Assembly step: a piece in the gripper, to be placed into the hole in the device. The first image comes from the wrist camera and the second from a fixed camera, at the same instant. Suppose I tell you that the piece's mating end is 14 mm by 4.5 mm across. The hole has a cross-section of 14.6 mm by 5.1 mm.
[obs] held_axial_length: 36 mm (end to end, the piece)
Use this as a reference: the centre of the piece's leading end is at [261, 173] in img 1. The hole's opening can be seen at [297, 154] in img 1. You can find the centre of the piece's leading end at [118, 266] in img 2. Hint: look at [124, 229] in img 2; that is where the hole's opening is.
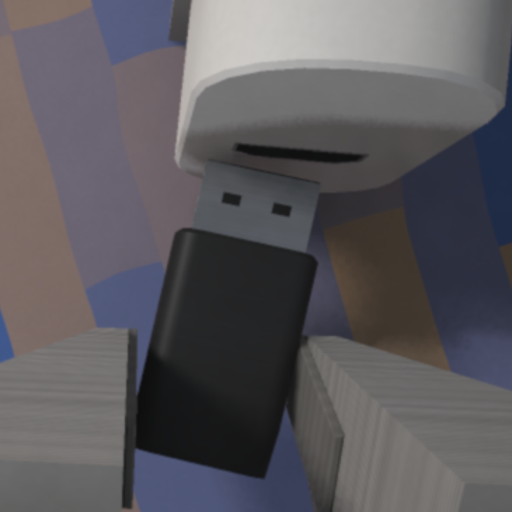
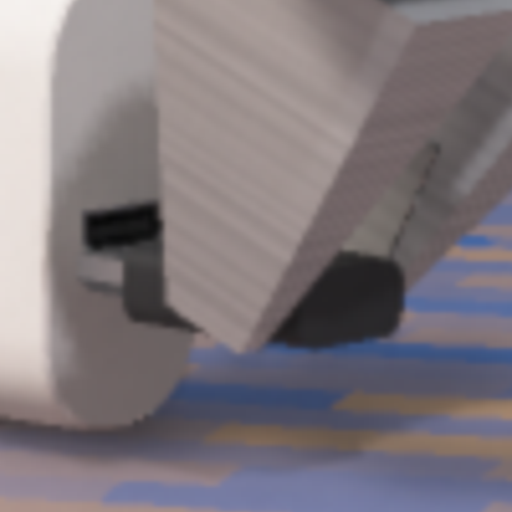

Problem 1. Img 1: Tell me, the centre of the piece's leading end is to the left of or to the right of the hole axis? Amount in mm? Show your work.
Tip at [261, 173], hole at [297, 154]
Gap along the axis ≈ 1.9 mm
Pushed straight in, it lands at [263, 158]
Its miss has a component of 33.2 px left
Scale that way ≈ 8.42 px/mm
Offset = 33.2 / 8.42 = 3.9 mm
So: 3.9 mm left

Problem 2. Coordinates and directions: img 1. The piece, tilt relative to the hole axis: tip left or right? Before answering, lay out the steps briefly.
Tip at [261, 173]
30 mm back along its center line: [207, 409]
If it were straight, that would be at [236, 414]
The difference has a component of 29.2 px left
At about 8.21 px/mm, that's 29.2 / 8.21 = 3.6 mm
Its tail end leans asin(3.6 / 30) = 7° that way, so its tip points right
So: right
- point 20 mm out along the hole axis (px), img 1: [279, 320]
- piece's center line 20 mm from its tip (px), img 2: [244, 286]
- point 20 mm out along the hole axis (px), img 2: [263, 246]
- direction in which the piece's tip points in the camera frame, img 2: [-0.80, -0.06, 0.60]
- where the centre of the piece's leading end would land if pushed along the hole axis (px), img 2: [105, 264]

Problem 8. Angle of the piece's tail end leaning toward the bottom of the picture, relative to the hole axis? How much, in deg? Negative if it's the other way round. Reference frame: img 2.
1

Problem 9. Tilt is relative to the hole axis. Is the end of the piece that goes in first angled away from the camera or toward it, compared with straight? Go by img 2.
away

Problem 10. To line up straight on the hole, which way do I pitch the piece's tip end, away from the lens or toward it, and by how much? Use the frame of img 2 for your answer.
Toward the lens, 7°
